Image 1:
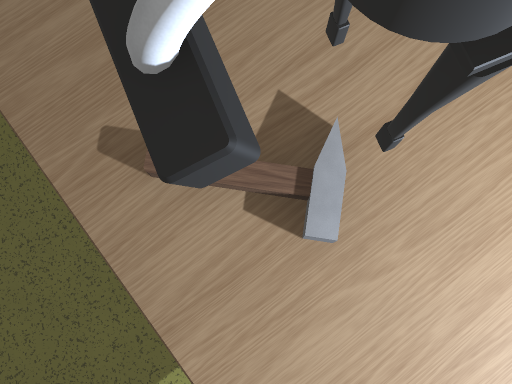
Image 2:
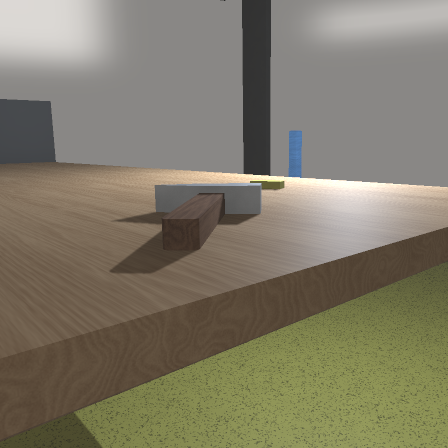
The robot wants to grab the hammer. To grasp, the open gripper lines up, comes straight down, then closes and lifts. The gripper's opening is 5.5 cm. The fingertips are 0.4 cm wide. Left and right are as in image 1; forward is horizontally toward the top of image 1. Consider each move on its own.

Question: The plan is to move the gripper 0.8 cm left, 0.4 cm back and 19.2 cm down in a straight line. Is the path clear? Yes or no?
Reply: No

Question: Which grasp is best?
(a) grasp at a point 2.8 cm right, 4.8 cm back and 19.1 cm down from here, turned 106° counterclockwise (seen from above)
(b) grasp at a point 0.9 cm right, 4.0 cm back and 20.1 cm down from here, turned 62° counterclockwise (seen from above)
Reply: (b)

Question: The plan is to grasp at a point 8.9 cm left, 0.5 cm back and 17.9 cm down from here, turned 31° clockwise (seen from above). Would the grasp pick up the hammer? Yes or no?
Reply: No
